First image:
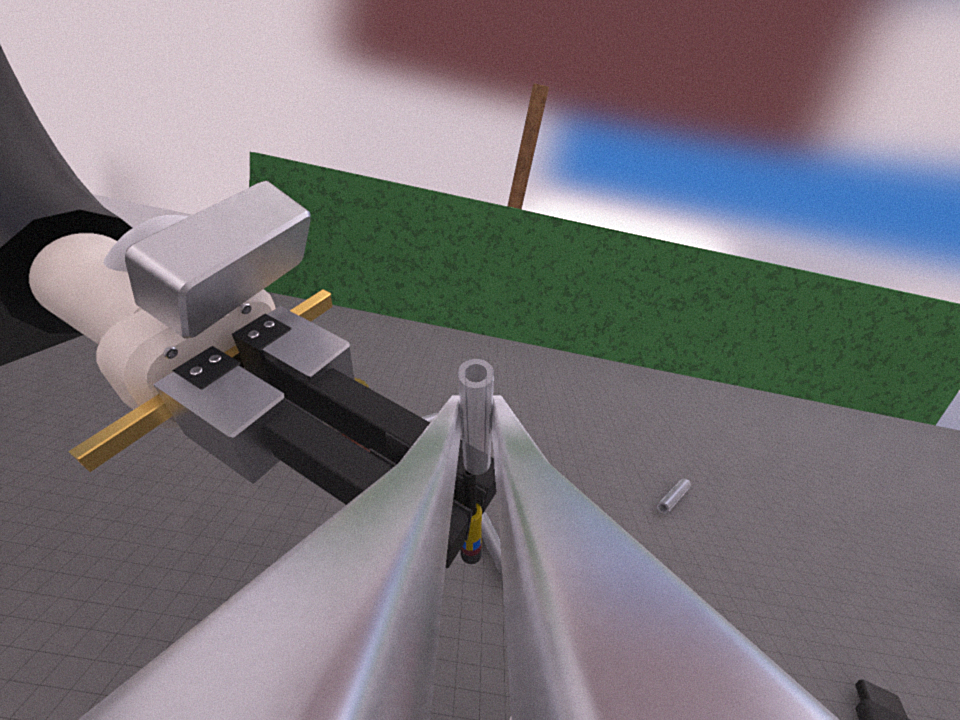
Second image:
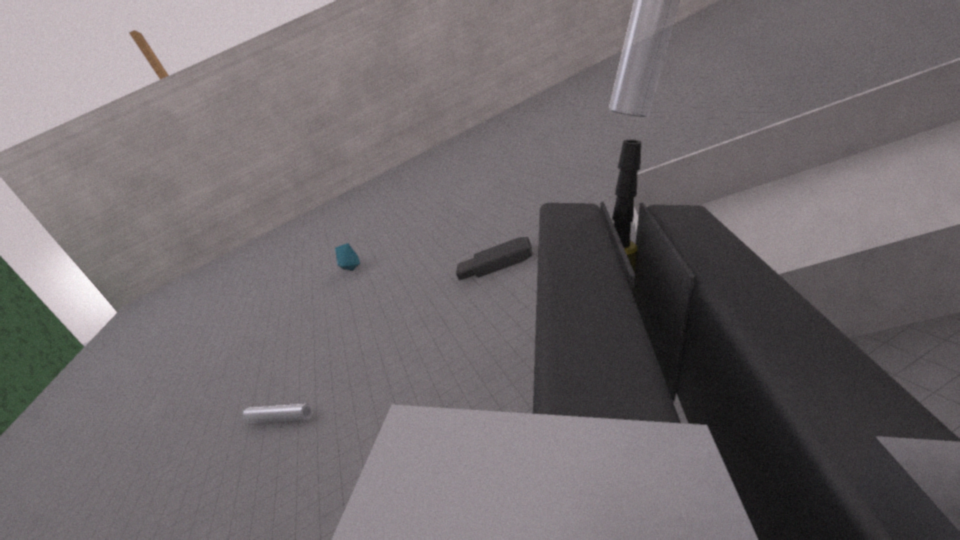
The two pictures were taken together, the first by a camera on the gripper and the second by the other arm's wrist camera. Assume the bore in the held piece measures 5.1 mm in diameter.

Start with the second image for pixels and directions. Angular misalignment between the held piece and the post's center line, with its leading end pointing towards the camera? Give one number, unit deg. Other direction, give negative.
6
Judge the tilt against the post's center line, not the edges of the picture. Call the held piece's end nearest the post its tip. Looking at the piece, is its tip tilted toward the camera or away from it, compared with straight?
toward
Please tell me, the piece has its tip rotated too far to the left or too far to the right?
Too far to the left.
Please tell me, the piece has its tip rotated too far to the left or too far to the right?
Too far to the left.
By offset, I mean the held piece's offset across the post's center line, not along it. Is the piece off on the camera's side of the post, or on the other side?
the other side
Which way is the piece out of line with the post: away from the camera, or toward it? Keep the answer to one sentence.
It is out of line away from the camera.
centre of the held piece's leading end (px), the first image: [477, 462]
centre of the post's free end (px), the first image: [469, 471]
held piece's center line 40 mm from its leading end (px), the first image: [476, 388]
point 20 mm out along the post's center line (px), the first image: [468, 431]
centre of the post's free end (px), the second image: [632, 141]
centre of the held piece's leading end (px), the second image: [628, 113]
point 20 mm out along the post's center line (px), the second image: [645, 34]
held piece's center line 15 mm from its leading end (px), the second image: [648, 33]
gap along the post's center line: 5.2 mm
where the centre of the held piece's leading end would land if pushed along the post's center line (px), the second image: [625, 138]
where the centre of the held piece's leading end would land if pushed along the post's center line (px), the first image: [477, 472]
